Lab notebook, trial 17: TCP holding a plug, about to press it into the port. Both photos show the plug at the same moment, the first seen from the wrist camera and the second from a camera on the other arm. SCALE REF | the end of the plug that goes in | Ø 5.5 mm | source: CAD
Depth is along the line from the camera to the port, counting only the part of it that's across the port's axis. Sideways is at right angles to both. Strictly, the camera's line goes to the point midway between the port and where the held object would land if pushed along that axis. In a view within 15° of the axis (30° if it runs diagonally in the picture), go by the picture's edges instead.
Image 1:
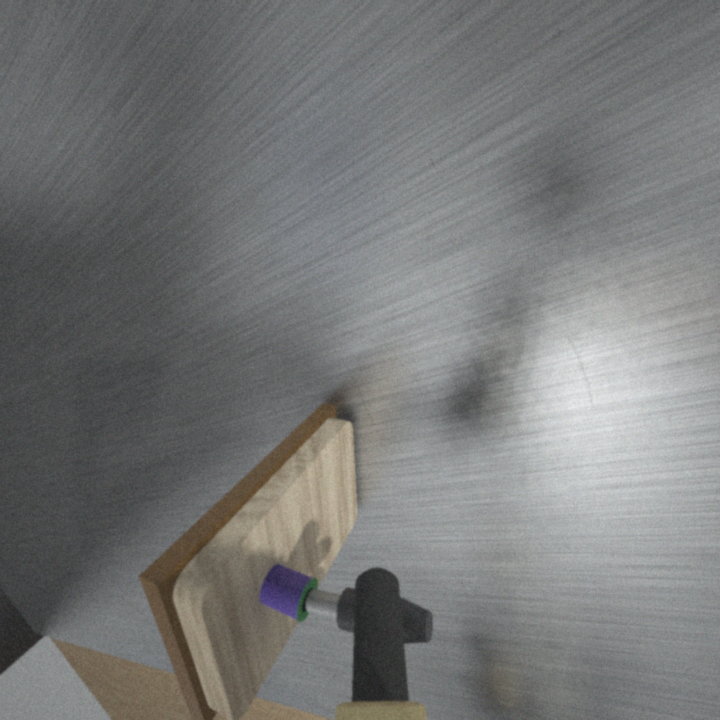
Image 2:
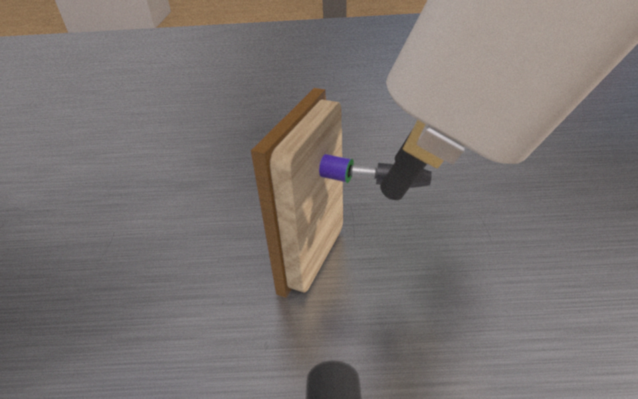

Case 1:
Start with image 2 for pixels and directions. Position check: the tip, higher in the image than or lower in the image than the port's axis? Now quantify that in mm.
0.1 mm higher

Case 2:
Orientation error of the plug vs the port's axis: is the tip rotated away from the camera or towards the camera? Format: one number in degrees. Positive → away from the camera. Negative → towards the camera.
-12

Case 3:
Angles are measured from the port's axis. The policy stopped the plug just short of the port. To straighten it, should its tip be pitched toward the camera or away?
Its tip should be pitched away from the camera.

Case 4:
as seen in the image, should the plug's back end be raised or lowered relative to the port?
it should be lowered.

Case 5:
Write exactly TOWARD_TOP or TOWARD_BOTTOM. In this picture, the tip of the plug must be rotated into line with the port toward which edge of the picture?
TOWARD_TOP

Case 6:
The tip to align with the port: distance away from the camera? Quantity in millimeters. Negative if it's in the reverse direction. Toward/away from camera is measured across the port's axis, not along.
-0.1
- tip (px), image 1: x=309, y=600
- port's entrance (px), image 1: x=307, y=599
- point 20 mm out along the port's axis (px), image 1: x=376, y=629
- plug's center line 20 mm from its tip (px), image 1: x=377, y=615
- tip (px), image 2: x=351, y=171
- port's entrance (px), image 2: x=349, y=171
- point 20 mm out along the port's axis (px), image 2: x=395, y=180
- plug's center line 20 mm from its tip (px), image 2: x=398, y=175
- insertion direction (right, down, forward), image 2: [-0.92, -0.22, 0.34]
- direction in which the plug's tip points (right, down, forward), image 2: [-0.98, -0.10, 0.14]
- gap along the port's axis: 0.6 mm
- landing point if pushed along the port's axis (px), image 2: x=349, y=170
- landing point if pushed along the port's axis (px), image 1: x=307, y=599

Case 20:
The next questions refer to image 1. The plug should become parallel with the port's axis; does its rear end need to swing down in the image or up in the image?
down

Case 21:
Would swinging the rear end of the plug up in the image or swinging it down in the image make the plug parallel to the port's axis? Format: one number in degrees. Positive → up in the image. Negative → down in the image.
-8
